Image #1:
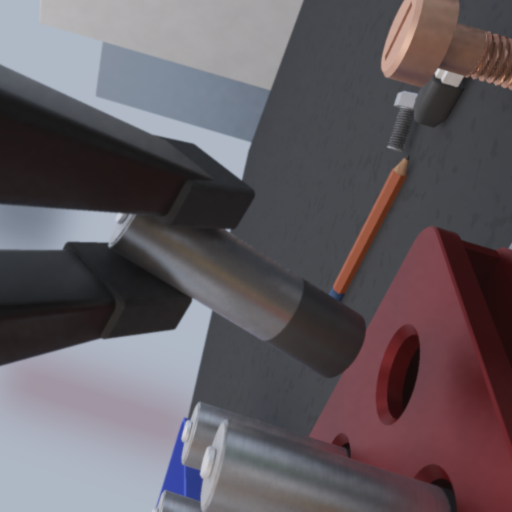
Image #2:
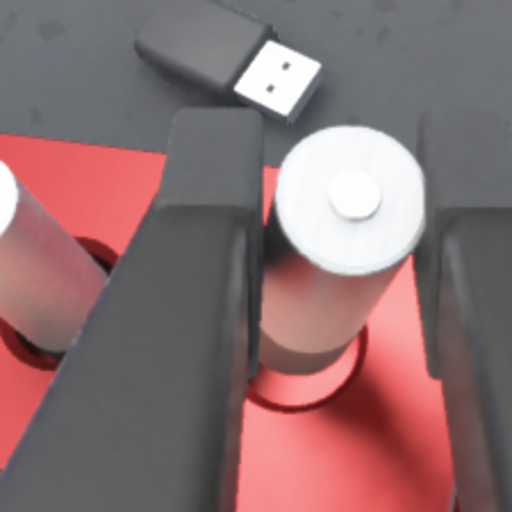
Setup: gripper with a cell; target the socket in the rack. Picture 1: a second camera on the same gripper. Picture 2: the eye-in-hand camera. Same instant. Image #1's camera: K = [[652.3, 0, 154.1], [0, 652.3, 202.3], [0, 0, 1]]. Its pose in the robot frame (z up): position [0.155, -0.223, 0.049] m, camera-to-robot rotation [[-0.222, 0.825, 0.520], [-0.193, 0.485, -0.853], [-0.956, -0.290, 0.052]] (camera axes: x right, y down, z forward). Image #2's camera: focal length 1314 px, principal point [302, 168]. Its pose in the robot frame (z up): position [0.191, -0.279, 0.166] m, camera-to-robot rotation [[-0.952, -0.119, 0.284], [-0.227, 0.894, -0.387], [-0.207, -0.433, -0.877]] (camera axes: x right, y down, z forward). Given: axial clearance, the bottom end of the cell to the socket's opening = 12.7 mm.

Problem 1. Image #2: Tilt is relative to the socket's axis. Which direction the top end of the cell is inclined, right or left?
It is inclined to the right.

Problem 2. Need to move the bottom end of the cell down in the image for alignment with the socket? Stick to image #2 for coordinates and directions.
no

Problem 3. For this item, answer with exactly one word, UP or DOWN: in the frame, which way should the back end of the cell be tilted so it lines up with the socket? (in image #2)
UP

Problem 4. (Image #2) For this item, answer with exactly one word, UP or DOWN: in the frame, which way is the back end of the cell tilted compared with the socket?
DOWN
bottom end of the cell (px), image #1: [342, 346]
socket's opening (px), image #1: [396, 373]
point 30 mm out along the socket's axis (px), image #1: [252, 328]
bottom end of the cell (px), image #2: [297, 321]
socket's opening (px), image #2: [294, 339]
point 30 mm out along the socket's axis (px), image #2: [238, 257]
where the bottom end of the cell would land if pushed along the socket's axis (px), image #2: [317, 352]
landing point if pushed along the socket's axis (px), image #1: [405, 365]
